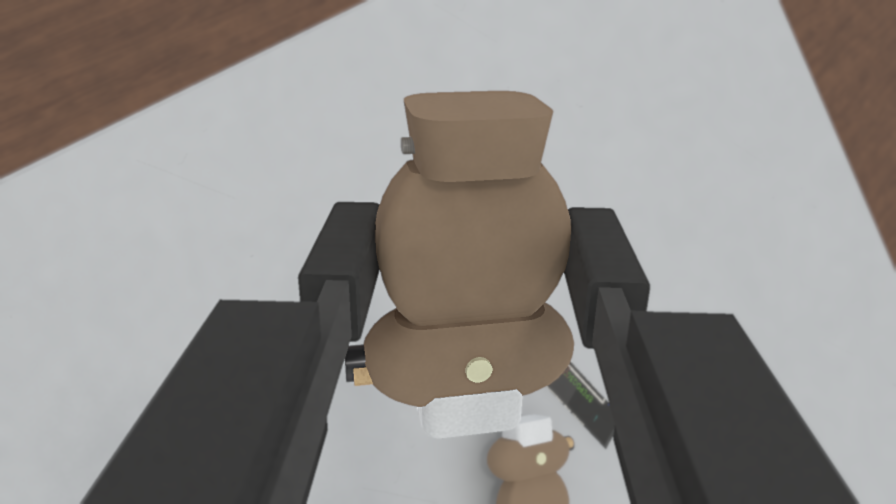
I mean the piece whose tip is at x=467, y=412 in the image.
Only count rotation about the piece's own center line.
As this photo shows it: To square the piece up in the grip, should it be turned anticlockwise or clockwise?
Clockwise

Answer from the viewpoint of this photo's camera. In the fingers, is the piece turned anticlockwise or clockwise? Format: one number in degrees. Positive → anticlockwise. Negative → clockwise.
+13.0

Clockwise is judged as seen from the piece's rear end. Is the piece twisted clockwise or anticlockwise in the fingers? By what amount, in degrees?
Anticlockwise, 13.0°

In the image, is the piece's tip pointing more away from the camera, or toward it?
Away

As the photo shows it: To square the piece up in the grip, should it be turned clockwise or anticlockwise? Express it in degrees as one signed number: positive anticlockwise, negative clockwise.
-13.0
